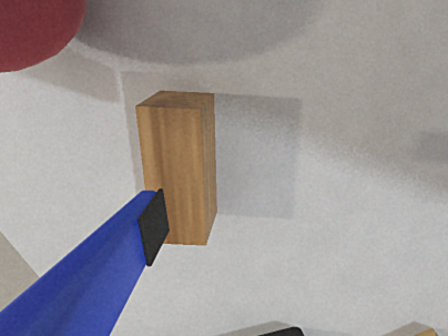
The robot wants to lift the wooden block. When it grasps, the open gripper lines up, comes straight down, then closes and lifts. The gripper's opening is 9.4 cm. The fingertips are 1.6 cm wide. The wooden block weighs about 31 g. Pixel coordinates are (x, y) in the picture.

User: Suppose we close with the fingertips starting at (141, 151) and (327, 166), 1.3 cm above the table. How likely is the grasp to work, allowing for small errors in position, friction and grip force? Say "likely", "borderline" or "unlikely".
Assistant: likely
